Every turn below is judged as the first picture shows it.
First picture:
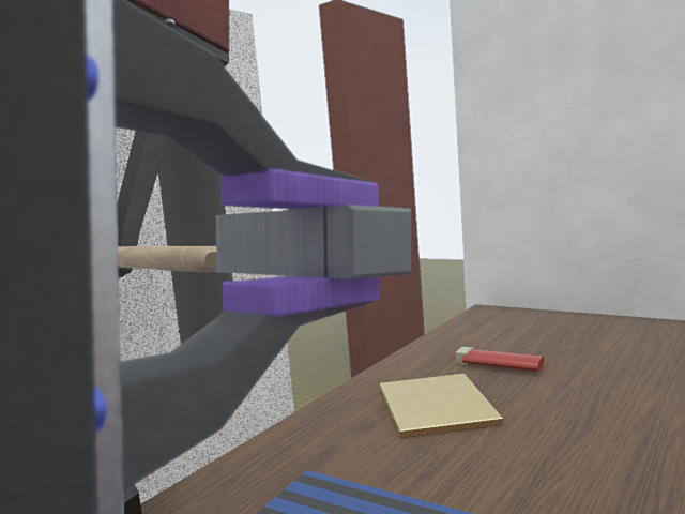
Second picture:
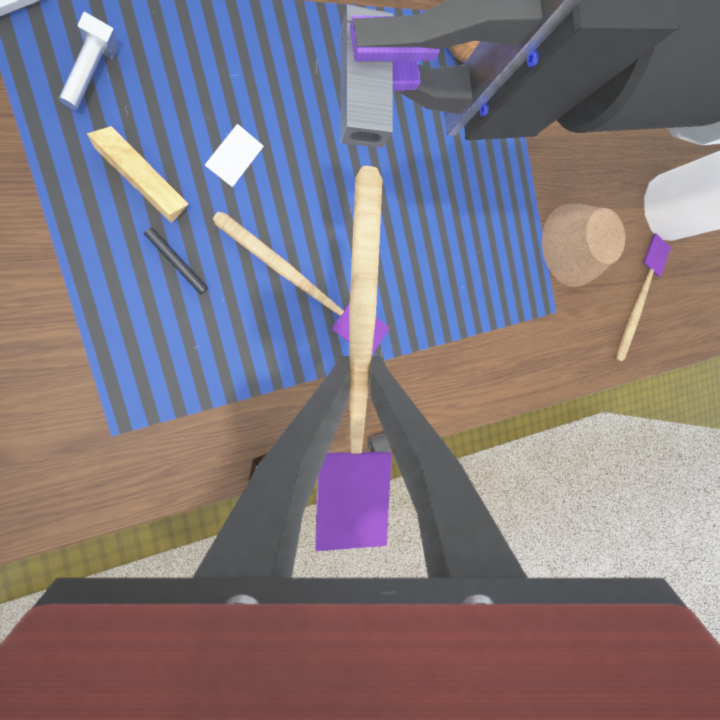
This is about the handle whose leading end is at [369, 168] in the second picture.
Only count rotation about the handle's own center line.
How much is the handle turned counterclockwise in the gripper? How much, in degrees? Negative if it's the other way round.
13
